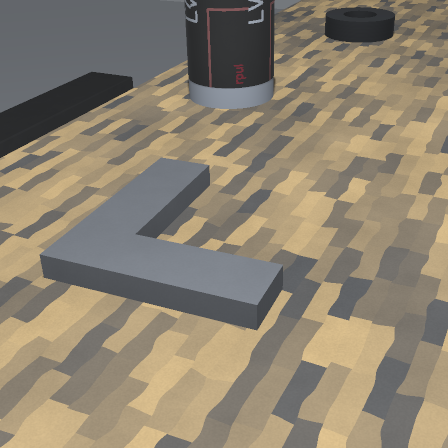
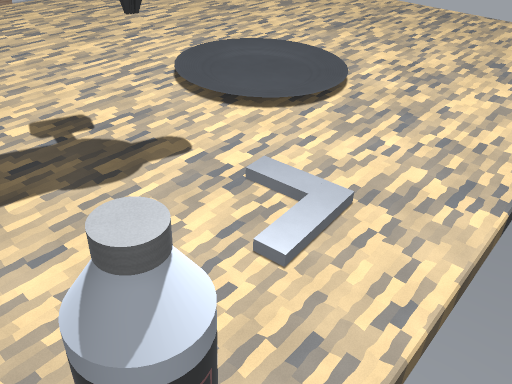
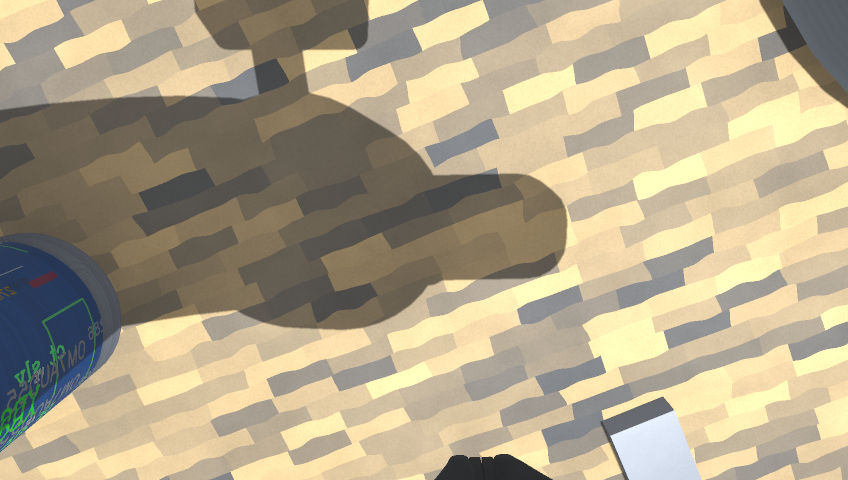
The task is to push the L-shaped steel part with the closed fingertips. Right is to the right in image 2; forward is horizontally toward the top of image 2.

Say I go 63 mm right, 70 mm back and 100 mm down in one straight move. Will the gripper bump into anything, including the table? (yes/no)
no
